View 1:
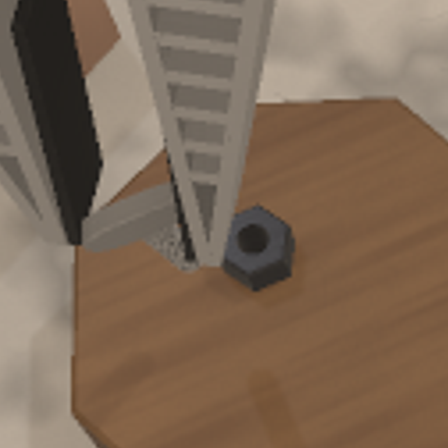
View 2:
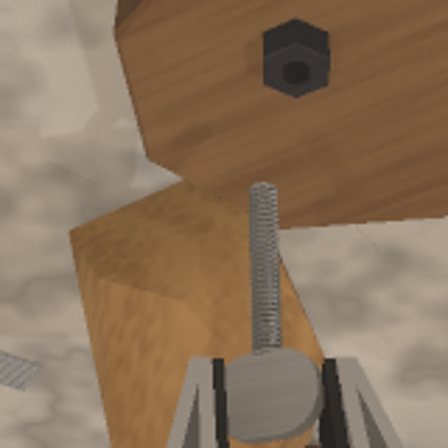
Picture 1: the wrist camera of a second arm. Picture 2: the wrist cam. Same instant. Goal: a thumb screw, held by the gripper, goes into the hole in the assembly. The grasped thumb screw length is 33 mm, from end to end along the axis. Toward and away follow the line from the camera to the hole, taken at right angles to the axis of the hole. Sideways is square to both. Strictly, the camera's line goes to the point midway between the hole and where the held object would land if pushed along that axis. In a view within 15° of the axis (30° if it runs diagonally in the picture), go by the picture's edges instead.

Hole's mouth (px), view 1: (252, 239)
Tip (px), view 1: (189, 256)
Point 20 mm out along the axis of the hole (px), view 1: (226, 172)
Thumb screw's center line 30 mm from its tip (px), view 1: (134, 212)
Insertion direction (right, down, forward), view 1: [0.00, 0.26, 0.97]
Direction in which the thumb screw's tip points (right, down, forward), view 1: [0.00, 0.01, 1.00]
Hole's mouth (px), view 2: (296, 73)
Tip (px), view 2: (262, 188)
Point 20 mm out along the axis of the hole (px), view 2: (300, 182)
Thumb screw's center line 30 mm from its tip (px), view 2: (268, 416)
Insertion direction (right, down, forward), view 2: [0.06, -0.59, 0.81]
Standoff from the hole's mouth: 13.3 mm
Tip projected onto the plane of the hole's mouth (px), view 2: (262, 118)
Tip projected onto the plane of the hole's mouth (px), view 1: (209, 297)

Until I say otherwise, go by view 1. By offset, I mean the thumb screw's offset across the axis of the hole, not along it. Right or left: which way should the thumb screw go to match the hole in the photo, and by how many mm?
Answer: Right, 8.4 mm

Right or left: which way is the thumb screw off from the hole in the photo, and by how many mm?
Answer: Left, 8.4 mm

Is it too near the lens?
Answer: Yes

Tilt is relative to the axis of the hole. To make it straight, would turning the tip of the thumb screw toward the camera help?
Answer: Yes

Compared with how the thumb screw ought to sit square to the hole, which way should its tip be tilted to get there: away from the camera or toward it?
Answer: Toward it

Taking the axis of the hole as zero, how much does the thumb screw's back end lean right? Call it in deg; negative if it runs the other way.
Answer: -6.0

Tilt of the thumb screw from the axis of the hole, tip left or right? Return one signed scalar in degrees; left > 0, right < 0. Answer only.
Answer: -6.0

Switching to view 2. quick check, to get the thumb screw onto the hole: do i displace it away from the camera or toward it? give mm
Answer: toward the camera, 8.7 mm

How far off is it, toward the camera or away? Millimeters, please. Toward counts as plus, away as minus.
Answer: -8.7 mm
